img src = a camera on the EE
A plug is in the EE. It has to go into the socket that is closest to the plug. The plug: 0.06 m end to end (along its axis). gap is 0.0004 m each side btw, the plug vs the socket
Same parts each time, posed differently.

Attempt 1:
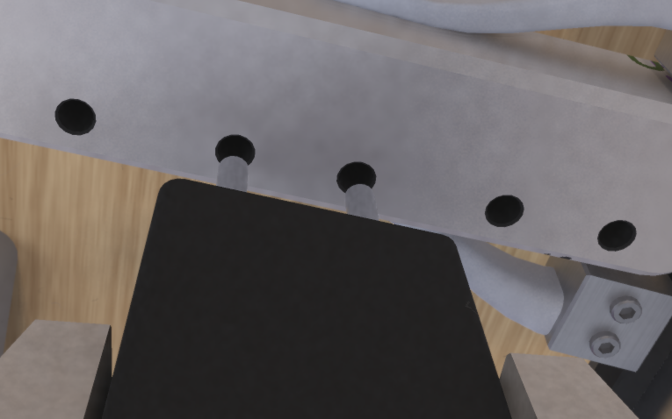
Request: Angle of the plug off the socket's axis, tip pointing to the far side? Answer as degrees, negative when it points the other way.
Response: 0
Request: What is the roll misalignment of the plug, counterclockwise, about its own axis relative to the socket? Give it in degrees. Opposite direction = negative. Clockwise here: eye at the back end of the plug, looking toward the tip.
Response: 0
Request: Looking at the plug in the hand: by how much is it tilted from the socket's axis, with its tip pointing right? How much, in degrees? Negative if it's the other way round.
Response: 0
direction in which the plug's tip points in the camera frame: [0.02, -0.49, 0.87]

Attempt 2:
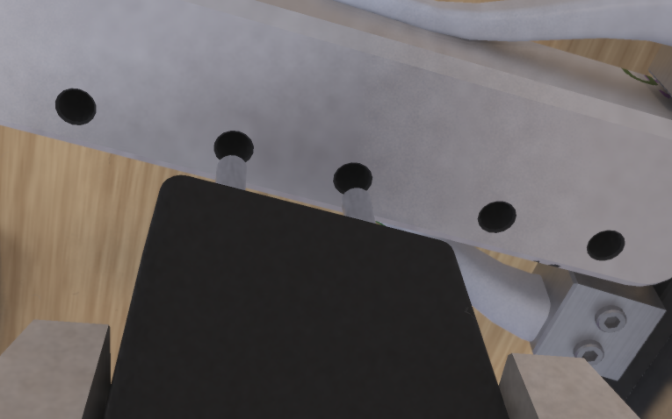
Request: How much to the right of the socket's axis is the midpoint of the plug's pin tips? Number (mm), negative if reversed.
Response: 0.0
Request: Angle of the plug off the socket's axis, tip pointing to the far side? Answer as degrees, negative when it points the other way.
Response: 0
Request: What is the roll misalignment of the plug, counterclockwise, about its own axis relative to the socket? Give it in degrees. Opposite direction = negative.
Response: 0
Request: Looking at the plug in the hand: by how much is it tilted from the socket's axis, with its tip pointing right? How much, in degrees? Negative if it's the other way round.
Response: 0
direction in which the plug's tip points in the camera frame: [0.01, -0.49, 0.87]

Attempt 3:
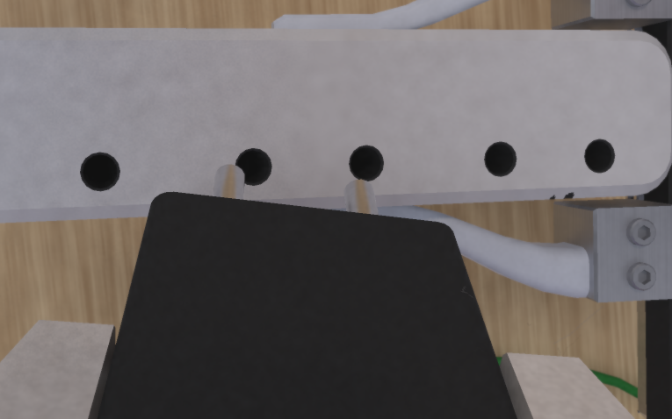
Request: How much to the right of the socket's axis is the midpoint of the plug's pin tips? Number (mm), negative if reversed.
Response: -5.8
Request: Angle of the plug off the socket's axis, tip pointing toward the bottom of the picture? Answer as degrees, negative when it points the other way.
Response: -28
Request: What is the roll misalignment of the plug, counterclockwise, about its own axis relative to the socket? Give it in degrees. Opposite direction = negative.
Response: -6
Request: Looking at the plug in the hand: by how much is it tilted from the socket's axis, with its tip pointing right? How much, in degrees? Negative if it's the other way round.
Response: +11
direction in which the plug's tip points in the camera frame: [0.01, -0.49, 0.87]

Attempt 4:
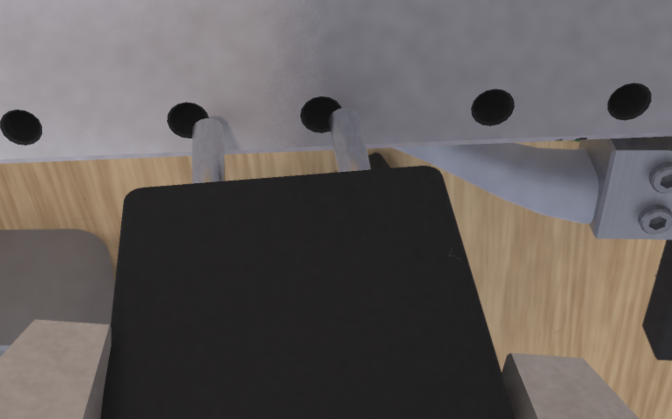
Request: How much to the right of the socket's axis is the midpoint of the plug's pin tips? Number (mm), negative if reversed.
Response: +3.0
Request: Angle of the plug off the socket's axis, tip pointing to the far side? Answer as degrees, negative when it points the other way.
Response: -10
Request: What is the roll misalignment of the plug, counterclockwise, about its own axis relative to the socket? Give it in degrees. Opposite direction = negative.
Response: +1
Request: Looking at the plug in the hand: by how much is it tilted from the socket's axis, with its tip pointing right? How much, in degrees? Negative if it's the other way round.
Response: -3
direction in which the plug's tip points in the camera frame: [-0.05, -0.69, 0.73]

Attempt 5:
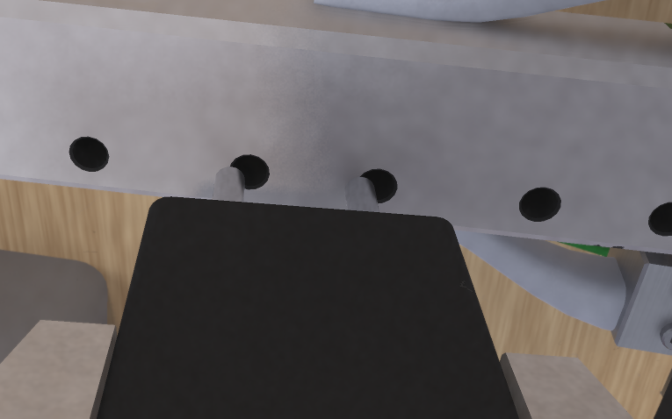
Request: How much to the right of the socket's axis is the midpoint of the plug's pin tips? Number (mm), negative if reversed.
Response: -2.6
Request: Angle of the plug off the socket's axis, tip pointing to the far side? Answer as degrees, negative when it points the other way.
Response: 0
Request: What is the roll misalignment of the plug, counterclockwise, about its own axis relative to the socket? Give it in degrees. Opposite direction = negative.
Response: 0
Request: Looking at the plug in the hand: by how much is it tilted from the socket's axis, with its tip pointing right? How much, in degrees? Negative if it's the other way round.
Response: -4
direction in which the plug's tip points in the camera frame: [0.01, -0.49, 0.87]

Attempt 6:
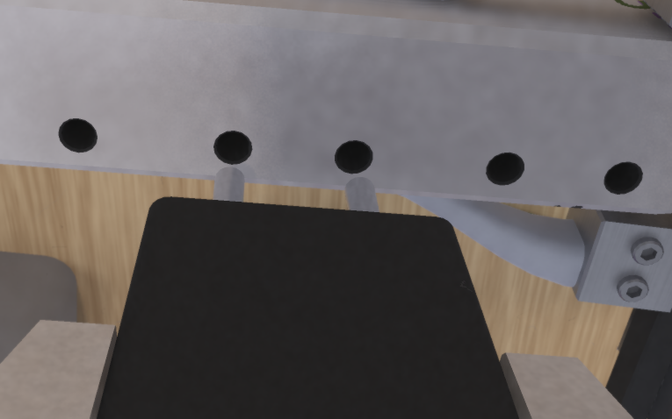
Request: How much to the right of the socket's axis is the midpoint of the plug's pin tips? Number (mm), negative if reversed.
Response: 0.0
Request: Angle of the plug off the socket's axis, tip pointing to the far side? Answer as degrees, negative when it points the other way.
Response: 0
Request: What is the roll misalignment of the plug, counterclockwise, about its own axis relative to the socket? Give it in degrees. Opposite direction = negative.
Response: 0
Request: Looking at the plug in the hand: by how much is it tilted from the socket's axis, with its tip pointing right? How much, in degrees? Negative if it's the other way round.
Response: 0
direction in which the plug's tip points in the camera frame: [0.01, -0.49, 0.87]

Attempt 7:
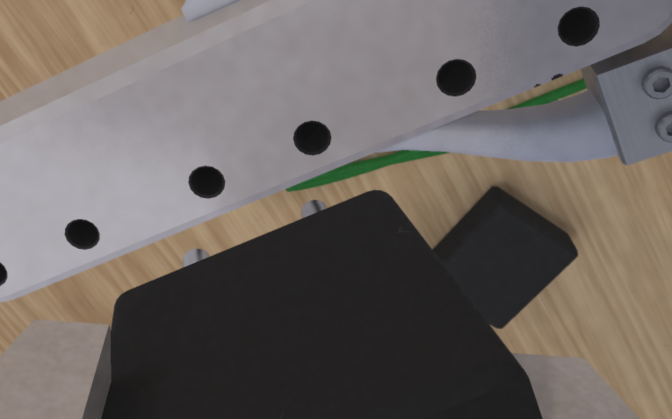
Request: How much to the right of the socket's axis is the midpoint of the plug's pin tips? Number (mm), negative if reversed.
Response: +0.8
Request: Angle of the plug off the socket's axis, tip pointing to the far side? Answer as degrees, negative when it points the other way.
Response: +9
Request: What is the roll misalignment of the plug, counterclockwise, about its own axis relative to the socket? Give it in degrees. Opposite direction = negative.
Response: -4
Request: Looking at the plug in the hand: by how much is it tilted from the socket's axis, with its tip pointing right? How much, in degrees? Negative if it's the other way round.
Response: -8
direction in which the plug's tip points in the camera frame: [-0.11, -0.29, 0.95]

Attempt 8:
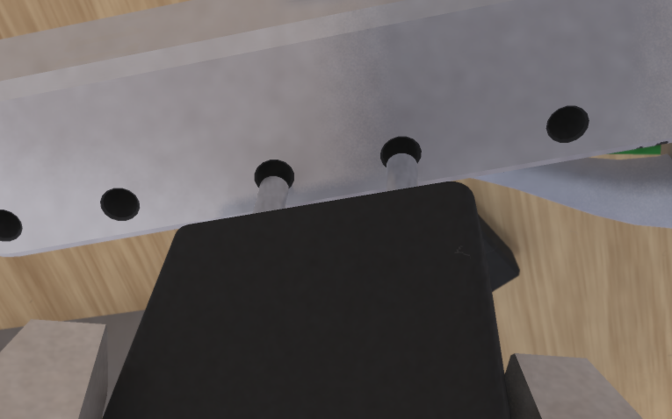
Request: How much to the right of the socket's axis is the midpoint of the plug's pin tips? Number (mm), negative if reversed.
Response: -0.2
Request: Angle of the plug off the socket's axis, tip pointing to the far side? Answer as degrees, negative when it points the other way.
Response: -1
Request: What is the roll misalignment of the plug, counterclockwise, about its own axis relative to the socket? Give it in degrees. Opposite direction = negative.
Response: +4
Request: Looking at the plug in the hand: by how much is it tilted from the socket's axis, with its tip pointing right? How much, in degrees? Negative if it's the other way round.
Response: +8
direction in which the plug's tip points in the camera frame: [0.14, -0.51, 0.85]
